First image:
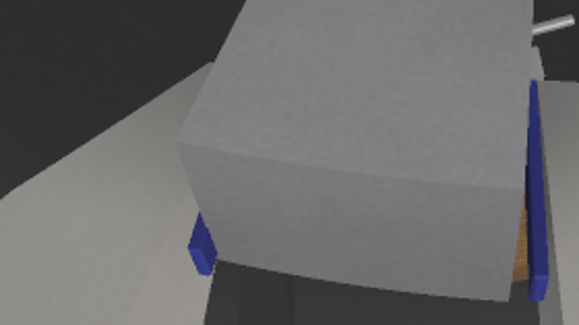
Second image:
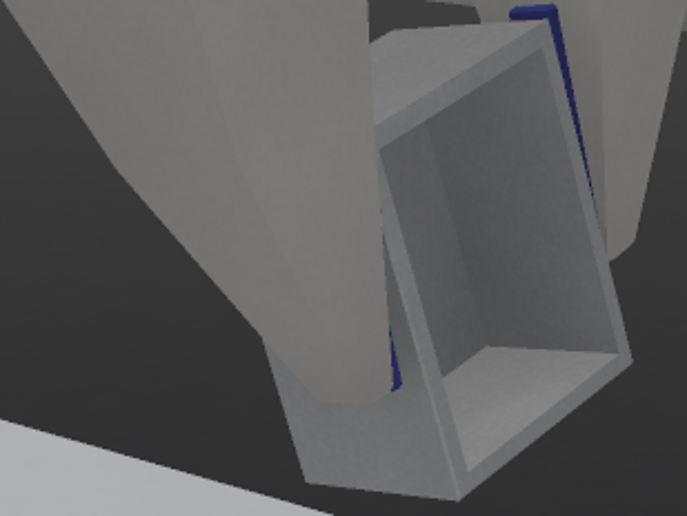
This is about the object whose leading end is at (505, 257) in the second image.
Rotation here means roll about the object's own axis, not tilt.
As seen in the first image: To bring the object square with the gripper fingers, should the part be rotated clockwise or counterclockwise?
Counterclockwise
